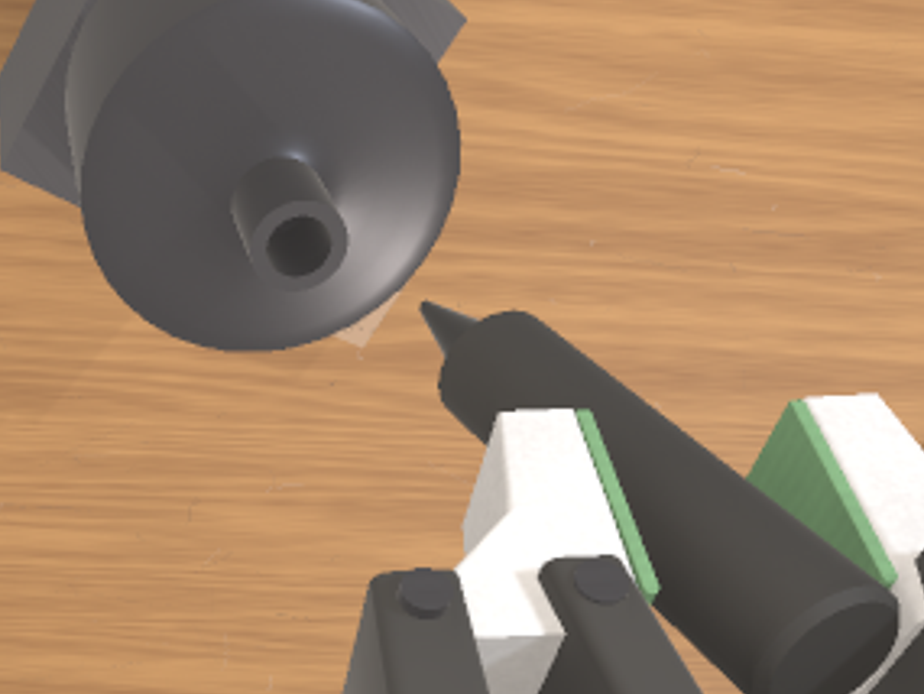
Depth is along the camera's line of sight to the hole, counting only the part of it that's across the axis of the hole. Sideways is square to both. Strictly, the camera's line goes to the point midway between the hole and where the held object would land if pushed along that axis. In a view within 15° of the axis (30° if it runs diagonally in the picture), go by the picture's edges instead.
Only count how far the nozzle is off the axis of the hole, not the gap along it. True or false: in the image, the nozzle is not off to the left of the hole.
True
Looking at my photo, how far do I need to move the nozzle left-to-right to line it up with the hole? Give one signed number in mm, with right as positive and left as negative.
-10.9 mm
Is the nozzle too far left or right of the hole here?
right
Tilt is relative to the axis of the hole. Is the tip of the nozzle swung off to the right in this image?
No.
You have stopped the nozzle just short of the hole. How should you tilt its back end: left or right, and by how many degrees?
Left, 11.9°
